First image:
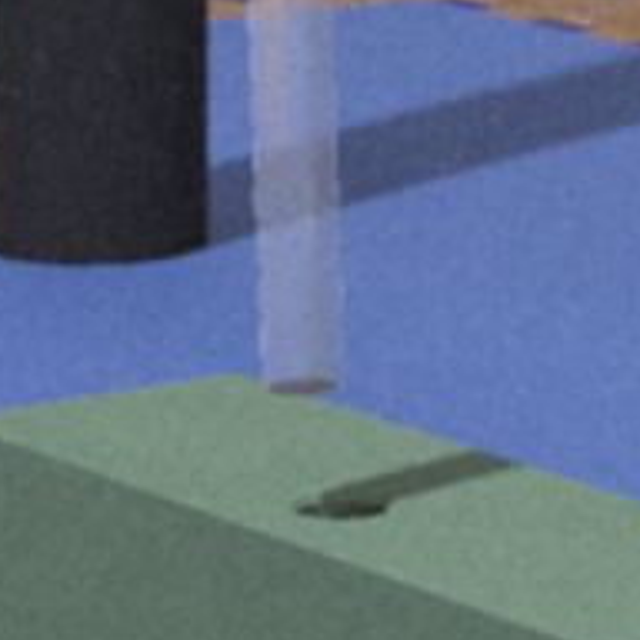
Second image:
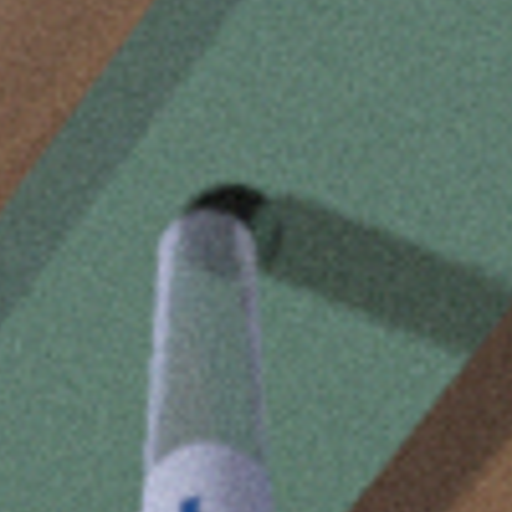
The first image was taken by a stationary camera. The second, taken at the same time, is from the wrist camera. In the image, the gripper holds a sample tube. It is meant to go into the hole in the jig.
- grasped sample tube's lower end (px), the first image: (303, 386)
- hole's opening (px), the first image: (342, 506)
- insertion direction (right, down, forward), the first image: [-0.01, 0.99, 0.13]
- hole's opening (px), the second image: (232, 233)
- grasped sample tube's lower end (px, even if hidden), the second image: (206, 252)
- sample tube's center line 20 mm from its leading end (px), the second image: (207, 345)
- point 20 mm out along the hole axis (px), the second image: (237, 325)
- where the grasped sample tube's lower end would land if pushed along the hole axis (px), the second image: (205, 200)
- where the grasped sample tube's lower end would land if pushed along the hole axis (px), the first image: (303, 509)

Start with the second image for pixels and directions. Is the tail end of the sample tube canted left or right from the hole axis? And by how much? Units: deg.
0 degrees

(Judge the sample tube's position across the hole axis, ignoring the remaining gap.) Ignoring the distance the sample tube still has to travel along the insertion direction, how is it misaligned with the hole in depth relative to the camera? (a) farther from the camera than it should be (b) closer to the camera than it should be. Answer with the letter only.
b

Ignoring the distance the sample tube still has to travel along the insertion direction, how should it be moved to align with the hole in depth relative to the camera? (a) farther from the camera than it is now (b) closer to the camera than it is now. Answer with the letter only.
a

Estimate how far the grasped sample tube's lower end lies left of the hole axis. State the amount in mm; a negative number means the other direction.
+2

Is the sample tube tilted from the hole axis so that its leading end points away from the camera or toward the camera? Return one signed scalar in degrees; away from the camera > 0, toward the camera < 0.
+2

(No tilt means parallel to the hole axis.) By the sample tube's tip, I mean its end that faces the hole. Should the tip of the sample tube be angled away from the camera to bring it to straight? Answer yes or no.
no
